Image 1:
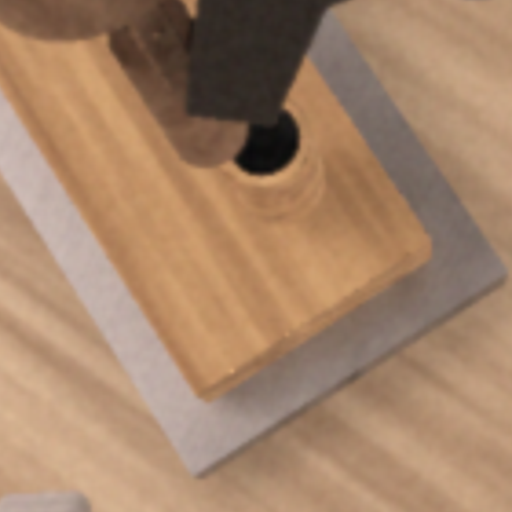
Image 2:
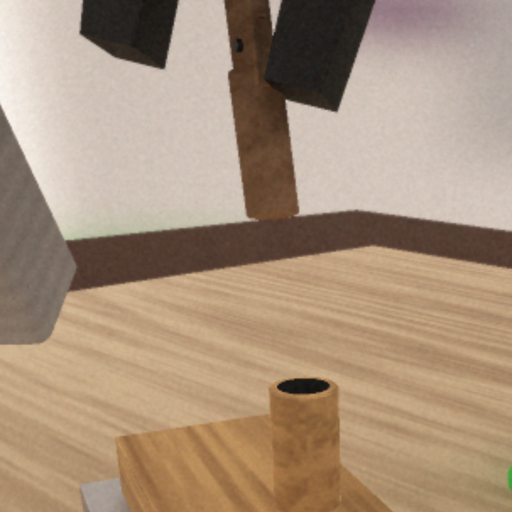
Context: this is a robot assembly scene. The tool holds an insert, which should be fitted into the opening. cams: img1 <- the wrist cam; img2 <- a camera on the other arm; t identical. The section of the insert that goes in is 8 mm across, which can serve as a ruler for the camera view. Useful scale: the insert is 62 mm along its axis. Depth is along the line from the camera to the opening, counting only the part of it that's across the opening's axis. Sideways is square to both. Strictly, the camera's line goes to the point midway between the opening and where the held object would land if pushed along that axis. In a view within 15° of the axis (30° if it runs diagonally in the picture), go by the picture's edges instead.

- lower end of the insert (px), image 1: (210, 134)
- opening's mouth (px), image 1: (263, 139)
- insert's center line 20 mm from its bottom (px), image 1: (151, 33)
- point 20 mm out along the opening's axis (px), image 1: (243, 92)
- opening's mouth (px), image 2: (303, 386)
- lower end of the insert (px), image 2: (273, 215)
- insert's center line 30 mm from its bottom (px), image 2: (246, 8)
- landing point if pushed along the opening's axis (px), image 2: (281, 398)
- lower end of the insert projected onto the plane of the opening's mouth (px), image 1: (245, 198)
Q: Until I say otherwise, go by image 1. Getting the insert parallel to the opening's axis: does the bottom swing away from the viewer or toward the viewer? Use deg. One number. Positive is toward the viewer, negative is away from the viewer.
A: -15.1
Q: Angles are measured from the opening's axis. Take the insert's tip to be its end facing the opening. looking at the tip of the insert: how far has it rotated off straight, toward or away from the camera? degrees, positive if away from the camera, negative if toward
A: -15.1°
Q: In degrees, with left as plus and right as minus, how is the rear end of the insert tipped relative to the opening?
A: +1.7°
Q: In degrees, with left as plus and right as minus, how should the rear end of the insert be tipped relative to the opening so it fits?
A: -1.7°
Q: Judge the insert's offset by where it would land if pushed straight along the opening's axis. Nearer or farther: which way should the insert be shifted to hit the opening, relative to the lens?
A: Farther
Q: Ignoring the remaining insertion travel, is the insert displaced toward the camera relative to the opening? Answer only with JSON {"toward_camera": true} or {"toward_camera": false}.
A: {"toward_camera": true}
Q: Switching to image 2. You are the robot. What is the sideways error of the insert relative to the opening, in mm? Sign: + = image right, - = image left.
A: -3.7 mm
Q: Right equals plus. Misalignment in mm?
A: -3.7 mm
